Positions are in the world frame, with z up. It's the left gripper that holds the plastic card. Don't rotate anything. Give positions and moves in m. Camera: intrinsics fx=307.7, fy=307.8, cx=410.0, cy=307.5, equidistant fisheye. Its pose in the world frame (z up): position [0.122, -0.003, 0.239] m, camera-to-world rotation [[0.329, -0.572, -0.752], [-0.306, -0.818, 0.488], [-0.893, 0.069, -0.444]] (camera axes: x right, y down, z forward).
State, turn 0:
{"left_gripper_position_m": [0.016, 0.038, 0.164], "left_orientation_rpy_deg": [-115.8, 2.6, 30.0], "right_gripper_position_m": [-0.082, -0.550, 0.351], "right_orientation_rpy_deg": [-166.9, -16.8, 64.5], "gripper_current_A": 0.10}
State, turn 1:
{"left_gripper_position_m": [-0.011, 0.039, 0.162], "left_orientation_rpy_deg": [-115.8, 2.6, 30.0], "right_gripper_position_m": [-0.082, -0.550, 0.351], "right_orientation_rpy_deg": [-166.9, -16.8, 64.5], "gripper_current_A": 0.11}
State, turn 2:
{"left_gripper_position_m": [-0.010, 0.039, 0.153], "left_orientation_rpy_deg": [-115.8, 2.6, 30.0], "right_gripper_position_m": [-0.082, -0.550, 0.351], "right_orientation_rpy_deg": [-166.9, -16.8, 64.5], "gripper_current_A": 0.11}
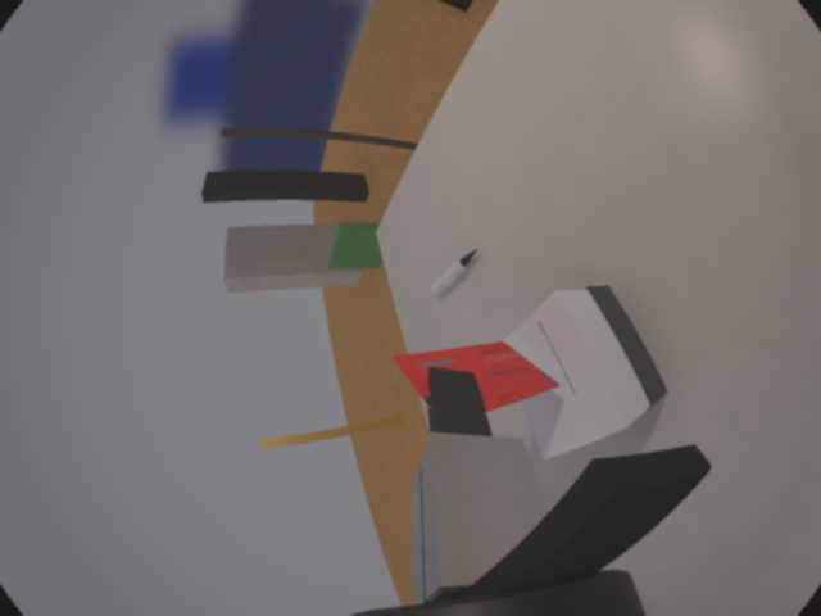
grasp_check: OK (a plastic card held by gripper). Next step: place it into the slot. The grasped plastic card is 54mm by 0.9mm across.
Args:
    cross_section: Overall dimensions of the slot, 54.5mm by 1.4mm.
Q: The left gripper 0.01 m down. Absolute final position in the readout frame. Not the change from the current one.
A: [-0.010, 0.039, 0.143]

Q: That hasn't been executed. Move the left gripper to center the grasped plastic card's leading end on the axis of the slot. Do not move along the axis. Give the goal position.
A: [0.002, 0.034, 0.153]
